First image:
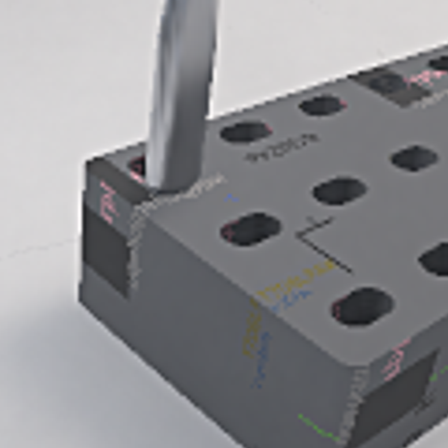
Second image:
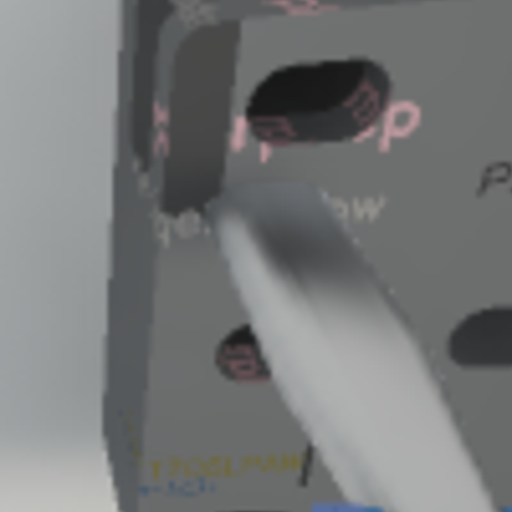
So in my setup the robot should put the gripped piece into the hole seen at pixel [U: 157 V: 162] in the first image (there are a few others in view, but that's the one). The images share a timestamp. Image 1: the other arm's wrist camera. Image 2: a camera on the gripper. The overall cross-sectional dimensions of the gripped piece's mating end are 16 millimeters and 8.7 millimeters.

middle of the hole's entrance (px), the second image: (317, 103)
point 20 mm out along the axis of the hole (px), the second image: (366, 164)
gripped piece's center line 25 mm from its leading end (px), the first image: (180, 105)
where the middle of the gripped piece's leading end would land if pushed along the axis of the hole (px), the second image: (261, 200)
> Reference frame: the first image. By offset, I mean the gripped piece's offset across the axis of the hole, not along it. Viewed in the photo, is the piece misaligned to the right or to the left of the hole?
Right
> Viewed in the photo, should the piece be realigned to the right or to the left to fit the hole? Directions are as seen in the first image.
Left
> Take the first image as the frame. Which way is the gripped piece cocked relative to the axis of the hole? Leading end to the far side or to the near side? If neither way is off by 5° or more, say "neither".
neither
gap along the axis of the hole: 0 mm
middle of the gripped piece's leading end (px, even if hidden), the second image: (261, 200)
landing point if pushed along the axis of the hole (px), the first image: (171, 189)
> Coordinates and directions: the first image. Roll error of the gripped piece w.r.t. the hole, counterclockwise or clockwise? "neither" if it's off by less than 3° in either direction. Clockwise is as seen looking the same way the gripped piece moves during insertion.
clockwise
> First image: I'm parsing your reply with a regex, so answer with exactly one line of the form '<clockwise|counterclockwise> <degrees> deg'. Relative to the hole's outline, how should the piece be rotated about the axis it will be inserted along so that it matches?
counterclockwise 5 deg
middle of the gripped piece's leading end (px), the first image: (171, 189)
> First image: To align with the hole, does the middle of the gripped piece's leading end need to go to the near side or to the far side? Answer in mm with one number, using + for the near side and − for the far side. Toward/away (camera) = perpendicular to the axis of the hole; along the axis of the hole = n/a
-13
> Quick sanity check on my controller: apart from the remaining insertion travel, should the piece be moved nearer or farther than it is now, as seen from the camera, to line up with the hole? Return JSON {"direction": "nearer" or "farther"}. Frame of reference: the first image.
{"direction": "farther"}
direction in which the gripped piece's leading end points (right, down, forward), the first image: [-0.13, 0.84, 0.52]
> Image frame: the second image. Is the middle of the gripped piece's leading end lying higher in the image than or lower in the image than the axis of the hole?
lower
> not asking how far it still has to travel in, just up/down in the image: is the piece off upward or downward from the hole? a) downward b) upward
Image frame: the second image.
a
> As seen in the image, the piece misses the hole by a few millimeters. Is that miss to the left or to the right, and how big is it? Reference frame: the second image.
To the left, 4 mm
